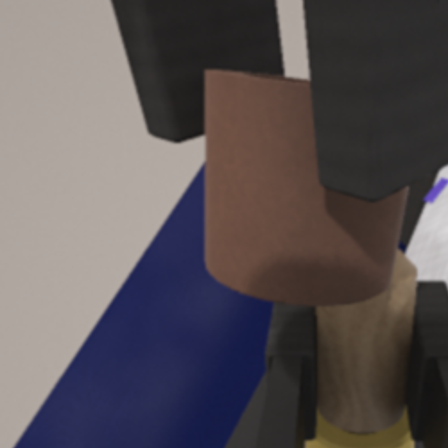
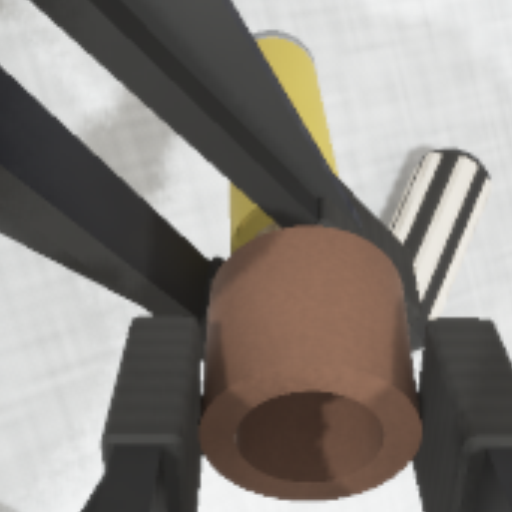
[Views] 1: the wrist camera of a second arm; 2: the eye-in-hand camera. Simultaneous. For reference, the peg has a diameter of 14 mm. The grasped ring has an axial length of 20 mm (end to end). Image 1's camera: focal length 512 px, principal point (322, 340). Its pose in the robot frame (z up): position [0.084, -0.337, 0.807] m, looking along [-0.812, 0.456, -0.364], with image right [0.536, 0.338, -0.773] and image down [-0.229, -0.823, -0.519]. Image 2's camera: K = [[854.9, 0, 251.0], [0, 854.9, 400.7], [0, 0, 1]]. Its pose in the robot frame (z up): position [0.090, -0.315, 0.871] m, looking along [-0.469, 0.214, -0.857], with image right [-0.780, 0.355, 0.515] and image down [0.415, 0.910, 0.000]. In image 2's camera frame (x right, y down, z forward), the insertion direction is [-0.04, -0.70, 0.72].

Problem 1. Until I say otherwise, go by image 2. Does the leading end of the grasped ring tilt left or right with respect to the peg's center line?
right
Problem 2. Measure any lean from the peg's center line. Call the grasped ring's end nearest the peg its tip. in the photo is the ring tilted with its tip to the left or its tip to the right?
right
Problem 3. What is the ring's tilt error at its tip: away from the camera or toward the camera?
The tip is off by 5° toward the camera.
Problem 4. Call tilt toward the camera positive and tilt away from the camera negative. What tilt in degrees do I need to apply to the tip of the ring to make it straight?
-5°
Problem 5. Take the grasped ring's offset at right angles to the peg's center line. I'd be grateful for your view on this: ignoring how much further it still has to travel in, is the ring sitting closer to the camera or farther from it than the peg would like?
closer
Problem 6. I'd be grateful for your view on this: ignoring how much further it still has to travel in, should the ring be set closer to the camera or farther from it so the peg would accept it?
farther
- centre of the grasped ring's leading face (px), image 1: (299, 268)
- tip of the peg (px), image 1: (367, 254)
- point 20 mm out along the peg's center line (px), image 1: (373, 92)
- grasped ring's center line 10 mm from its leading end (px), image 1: (307, 182)
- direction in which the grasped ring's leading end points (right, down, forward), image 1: [-0.11, 0.88, 0.47]
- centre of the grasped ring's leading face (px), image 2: (306, 301)
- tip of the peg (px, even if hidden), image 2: (307, 376)
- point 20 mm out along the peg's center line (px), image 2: (323, 501)
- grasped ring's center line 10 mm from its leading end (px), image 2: (307, 366)
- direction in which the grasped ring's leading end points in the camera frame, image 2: [0.02, -0.76, 0.65]
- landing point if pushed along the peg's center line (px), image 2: (304, 292)
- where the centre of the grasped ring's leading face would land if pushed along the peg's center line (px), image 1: (300, 282)
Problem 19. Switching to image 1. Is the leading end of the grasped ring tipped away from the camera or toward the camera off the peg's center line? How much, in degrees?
toward, 1°
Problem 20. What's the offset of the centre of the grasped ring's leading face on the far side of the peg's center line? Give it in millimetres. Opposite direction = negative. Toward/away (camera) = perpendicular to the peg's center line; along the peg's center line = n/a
-10.2
